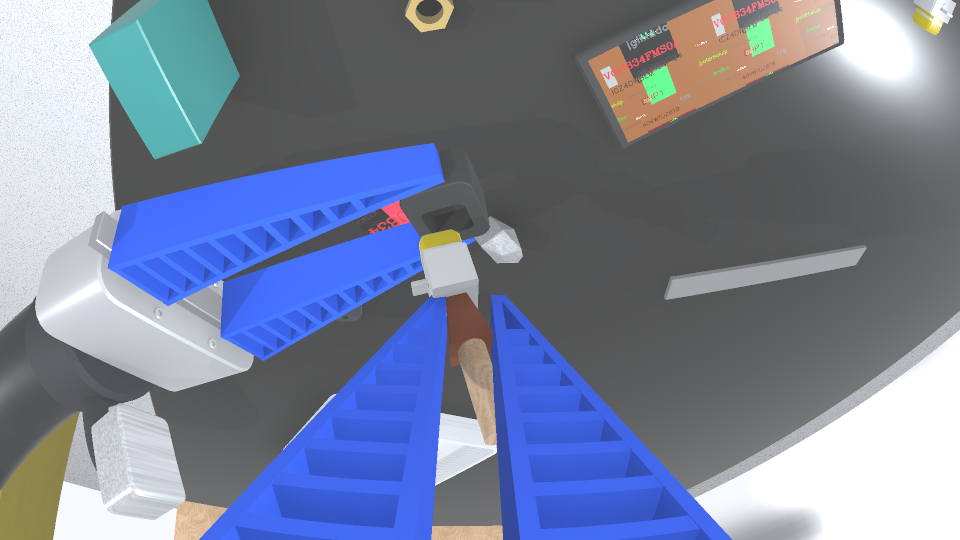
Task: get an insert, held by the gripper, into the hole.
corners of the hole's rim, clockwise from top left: x=419, y=215, x=462, y=203, x=474, y=227, x=434, y=238
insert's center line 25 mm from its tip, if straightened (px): x=445, y=307
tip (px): x=438, y=242
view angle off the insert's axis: 54.1°
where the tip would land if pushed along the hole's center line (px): x=435, y=218

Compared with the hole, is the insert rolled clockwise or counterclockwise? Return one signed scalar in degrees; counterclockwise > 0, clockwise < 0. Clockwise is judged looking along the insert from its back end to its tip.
-16.8

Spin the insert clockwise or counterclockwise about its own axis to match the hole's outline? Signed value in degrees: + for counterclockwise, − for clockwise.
16.8

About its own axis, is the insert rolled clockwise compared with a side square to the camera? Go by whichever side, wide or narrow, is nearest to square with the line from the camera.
yes
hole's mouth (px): x=447, y=221

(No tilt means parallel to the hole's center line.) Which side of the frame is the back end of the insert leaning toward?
Right

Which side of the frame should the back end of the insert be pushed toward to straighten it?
Left

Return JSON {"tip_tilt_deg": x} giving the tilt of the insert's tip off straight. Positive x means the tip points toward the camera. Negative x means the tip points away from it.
{"tip_tilt_deg": -2.4}

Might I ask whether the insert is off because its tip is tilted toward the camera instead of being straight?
No
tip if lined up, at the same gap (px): x=450, y=244
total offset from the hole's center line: 4.9 mm
